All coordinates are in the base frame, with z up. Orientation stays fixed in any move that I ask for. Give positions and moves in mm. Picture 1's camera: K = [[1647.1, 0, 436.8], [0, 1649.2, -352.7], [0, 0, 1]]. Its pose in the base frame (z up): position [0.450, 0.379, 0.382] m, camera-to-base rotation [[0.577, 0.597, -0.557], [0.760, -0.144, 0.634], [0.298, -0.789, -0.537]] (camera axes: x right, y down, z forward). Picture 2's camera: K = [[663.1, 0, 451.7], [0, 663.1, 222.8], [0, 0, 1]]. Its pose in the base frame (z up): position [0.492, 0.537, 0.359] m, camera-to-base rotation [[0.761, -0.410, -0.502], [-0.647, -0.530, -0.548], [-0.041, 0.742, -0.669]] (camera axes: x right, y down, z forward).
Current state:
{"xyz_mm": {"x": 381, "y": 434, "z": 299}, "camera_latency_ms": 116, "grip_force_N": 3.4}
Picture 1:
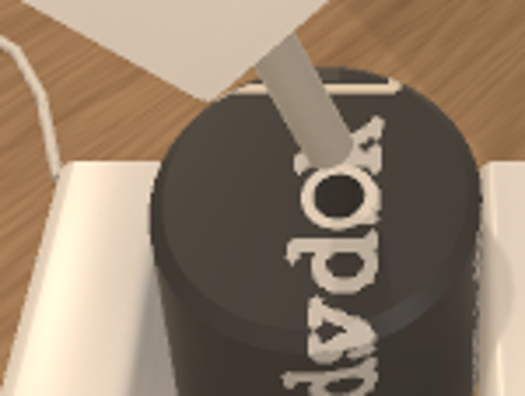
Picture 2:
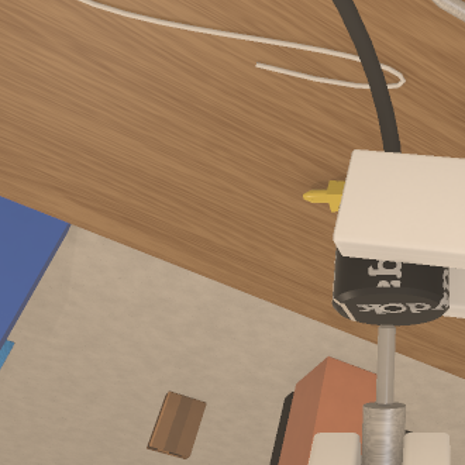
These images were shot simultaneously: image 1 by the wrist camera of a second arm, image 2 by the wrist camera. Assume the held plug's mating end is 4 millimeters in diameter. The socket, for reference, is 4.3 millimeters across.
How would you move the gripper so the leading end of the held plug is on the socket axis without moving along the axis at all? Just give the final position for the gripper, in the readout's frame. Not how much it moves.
{"x": 382, "y": 434, "z": 299}
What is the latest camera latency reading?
116 ms
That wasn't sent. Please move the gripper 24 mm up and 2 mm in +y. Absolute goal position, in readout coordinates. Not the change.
{"x": 381, "y": 436, "z": 323}
